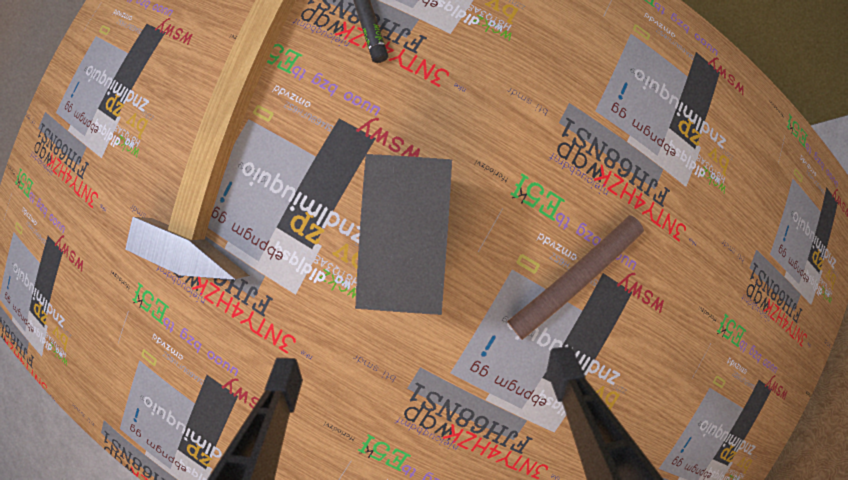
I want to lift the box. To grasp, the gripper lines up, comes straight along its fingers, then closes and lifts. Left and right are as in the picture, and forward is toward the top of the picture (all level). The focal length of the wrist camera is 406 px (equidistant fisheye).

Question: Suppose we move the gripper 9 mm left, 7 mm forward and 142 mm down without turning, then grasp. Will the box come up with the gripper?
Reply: Yes

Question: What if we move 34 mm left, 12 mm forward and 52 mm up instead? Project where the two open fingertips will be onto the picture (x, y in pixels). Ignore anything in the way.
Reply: (108, 372) and (460, 389)

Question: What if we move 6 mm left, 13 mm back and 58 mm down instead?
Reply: (323, 355) and (496, 349)

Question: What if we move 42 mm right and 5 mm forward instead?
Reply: (428, 359) and (655, 337)

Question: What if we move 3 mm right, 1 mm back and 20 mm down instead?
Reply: (322, 354) and (538, 345)

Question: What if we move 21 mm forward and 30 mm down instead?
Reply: (319, 293) and (526, 285)

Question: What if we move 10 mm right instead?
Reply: (329, 371) and (575, 357)

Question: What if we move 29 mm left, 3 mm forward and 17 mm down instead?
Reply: (240, 342) and (455, 340)

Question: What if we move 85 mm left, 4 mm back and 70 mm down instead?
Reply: (192, 323) and (332, 326)
